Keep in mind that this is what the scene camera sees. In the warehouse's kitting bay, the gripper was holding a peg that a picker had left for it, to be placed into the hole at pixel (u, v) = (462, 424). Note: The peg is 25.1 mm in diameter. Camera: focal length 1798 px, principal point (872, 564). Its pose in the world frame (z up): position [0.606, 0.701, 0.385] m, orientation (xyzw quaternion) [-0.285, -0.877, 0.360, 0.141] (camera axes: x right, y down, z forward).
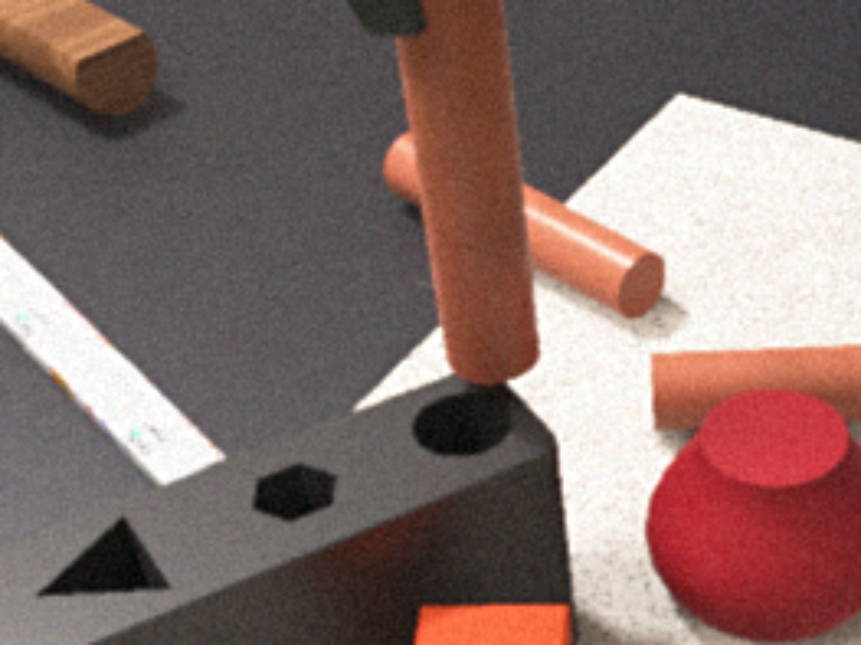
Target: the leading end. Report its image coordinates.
(493, 354)

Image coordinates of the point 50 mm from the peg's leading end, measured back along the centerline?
(472, 194)

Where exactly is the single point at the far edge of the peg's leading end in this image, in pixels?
(489, 326)

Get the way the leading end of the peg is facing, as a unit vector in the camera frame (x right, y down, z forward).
[-0.04, 0.71, 0.70]

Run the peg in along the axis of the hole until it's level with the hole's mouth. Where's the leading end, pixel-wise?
(496, 378)

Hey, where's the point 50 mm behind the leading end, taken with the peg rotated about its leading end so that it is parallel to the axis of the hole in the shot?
(472, 194)

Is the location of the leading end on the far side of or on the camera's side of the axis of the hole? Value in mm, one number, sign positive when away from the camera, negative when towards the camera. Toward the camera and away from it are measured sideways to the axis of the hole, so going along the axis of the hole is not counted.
17.5

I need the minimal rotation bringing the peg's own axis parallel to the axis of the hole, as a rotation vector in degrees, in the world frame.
[0, 0, 0]

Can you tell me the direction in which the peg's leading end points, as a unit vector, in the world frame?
[0.00, 0.00, -1.00]

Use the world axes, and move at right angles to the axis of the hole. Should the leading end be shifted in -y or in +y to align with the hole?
+y

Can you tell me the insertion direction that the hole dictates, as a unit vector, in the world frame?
[0.00, 0.00, -1.00]

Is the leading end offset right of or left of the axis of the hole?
right

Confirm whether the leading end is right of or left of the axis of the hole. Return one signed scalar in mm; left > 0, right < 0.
-10.6
